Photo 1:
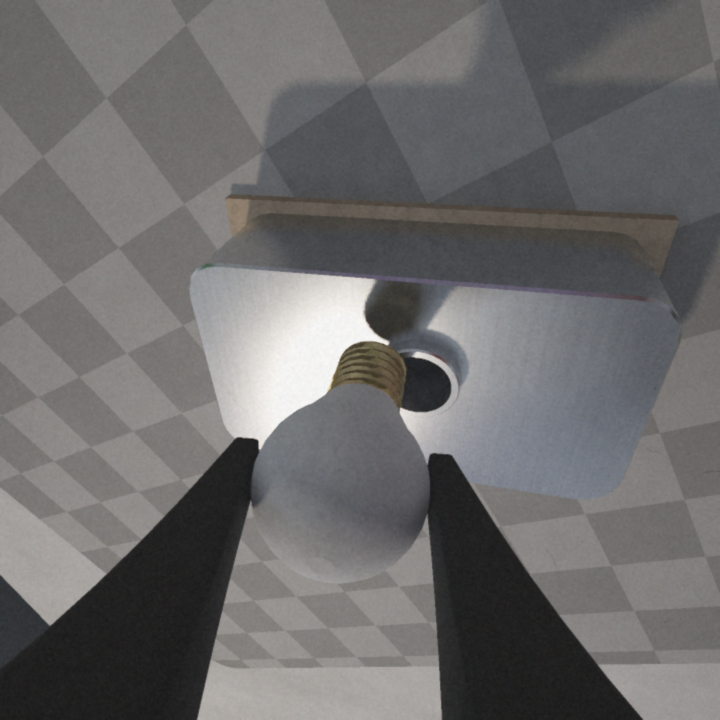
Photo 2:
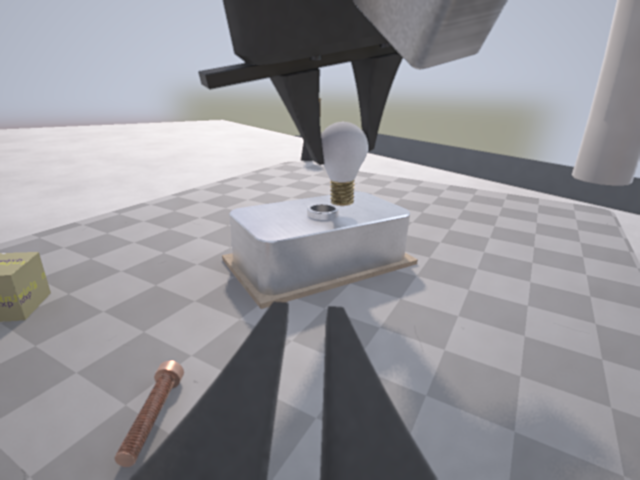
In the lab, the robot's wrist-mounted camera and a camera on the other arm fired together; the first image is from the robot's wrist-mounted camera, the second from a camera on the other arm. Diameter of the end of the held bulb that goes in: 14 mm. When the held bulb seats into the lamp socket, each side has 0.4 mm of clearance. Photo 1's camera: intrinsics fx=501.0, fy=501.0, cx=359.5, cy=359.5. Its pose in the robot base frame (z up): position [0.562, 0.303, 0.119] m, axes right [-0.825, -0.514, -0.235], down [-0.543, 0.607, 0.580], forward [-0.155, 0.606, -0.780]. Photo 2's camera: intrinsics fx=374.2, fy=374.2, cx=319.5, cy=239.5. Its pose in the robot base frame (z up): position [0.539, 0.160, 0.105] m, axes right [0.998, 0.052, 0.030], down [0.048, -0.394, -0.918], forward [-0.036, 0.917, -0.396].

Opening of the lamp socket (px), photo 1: [416, 385]
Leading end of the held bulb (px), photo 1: [372, 367]
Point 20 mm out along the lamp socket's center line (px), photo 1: [399, 455]
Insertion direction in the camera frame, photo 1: [0.23, -0.58, 0.78]
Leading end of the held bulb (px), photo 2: [342, 202]
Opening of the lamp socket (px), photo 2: [323, 208]
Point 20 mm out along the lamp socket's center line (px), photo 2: [324, 173]
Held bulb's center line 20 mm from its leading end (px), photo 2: [342, 167]
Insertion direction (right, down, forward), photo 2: [-0.03, 0.92, 0.40]
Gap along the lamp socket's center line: 4.3 mm
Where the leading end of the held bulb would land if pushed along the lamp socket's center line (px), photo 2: [341, 209]
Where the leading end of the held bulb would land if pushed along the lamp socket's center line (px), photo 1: [376, 355]

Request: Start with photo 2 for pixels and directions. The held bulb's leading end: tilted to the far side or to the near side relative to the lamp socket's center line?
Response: Far side

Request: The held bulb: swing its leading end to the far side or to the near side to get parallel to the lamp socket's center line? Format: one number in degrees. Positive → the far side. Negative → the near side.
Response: -2

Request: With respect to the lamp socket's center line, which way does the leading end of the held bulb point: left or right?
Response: Right

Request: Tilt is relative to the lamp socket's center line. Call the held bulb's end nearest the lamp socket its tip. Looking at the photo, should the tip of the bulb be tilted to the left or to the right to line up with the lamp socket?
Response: To the left.

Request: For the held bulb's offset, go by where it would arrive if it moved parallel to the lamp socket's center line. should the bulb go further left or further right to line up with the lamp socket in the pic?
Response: further left

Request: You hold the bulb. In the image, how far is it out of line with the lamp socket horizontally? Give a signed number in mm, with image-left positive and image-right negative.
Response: -10.7 mm

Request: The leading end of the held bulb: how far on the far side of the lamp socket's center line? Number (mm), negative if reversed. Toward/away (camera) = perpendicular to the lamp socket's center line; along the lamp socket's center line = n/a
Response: -1.1

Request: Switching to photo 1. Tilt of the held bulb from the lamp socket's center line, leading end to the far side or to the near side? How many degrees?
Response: 1 degree to the far side

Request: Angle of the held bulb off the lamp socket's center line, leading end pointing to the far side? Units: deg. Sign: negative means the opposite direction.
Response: 1
